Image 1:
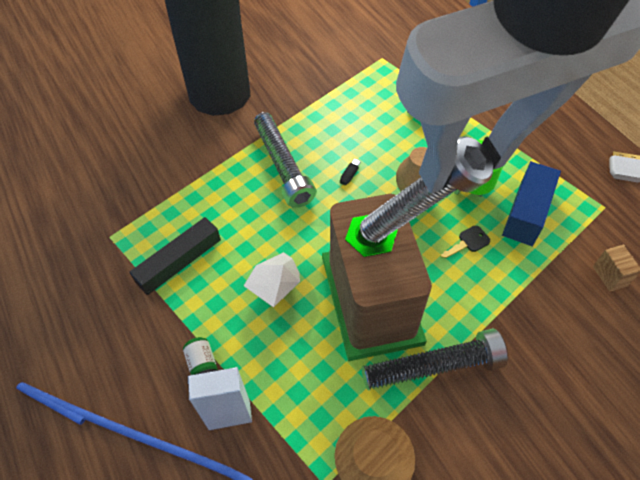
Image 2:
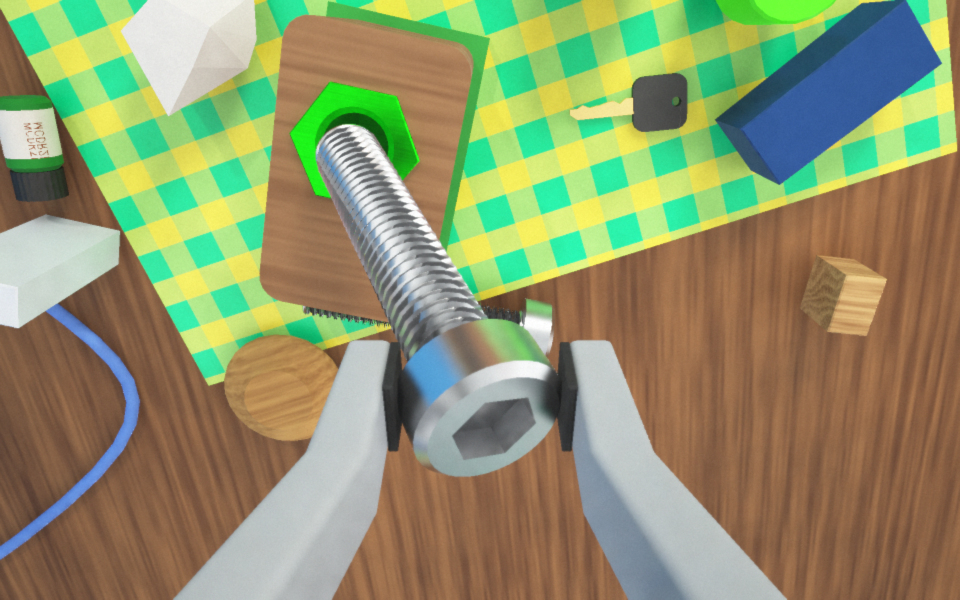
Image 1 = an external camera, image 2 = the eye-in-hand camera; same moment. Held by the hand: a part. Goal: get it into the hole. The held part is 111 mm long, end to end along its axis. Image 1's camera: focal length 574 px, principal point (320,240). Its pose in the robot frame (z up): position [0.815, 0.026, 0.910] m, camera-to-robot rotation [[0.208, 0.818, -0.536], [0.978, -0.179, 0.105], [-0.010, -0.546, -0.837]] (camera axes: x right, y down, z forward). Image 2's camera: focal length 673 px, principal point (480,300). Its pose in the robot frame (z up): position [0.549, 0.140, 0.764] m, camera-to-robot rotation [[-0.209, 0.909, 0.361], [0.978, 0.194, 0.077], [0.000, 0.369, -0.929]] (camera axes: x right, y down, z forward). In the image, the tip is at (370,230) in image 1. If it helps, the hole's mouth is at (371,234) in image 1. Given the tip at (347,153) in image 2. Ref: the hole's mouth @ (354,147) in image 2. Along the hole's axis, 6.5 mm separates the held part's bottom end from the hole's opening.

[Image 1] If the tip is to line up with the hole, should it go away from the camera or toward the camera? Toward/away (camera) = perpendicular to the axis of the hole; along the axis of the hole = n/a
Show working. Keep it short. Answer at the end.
Image 1: tip at (370,230), hole at (371,234)
Image 2: tip at (347,153), hole at (354,147)
Let g be the gap along the axis, d the offset away from image 1's camera, and s the offset to the right in image 1
s ≈ -0.7 mm
In image 1 it looks 2.6 mm out along the axis: 0.56 g + 0.83 d = 2.6
In image 2 it looks 2.8 mm out along the axis: 0.23 g - 0.93 d - 0.29 s = 2.8
Solving: g = 6.4 mm, d = -1.2 mm
Answer: Away
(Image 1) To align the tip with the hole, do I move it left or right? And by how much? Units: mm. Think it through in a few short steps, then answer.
Tip at (370,230), hole at (371,234)
Gap along the axis ≈ 6.5 mm
Pushed straight in, it lands at (370,235)
Its miss has a component of 0.9 px left
Scale that way ≈ 1.35 px/mm
Offset = 0.9 / 1.35 = 0.7 mm
Answer: Right, 0.7 mm
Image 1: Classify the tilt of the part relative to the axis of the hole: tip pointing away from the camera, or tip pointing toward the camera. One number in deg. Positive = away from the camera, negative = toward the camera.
4
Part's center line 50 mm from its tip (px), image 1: (411,202)
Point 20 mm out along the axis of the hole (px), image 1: (373,218)
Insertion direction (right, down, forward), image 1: [0.01, 0.55, 0.84]
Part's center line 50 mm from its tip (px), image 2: (397,246)
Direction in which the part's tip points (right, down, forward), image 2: [-0.39, -0.62, 0.69]
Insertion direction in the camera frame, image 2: [0.00, -0.37, 0.93]
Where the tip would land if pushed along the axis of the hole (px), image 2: (350,149)
